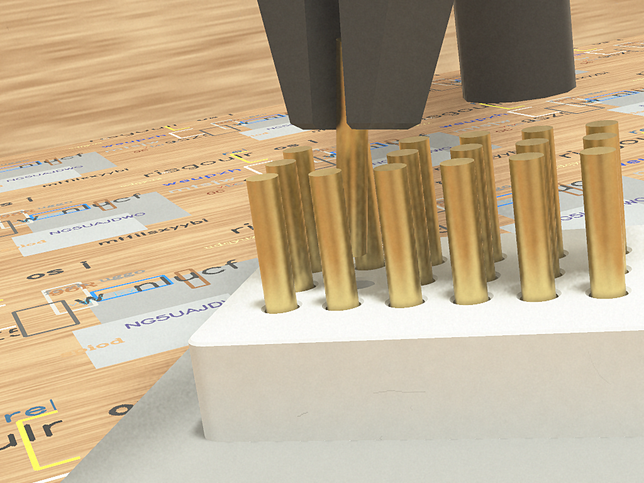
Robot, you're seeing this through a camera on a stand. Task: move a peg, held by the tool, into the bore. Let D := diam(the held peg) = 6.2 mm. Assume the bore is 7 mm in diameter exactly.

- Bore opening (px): (357, 283)
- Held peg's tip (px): (351, 251)
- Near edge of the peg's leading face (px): (352, 257)
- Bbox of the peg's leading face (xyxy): [336, 246, 367, 257]
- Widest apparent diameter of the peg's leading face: 31 px
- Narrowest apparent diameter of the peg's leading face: 11 px
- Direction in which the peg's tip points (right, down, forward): [0.01, 0.94, 0.35]
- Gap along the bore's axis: 6.6 mm
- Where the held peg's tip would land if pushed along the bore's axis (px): (355, 282)
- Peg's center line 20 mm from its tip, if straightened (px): (338, 154)
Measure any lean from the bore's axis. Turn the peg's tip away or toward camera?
toward
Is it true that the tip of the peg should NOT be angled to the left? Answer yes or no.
yes
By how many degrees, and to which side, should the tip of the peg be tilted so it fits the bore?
7° to the right
